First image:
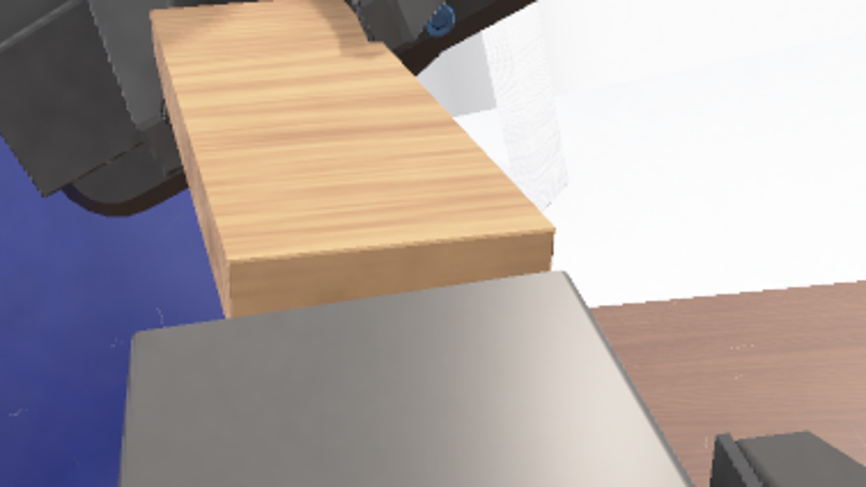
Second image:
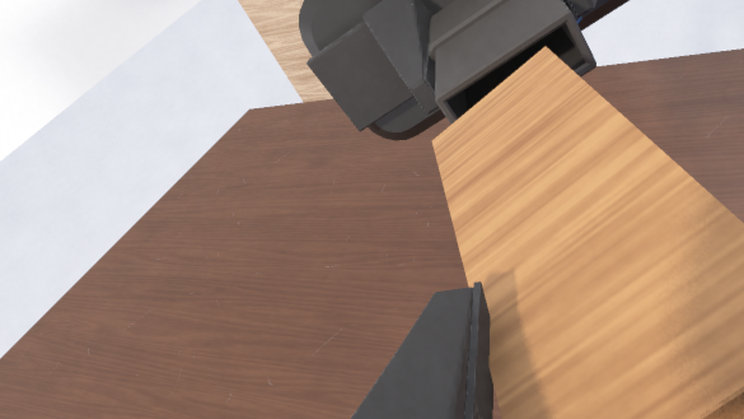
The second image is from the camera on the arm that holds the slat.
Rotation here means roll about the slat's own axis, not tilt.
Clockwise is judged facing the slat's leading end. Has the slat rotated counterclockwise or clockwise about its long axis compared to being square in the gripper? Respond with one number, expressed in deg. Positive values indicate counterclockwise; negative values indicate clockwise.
-26
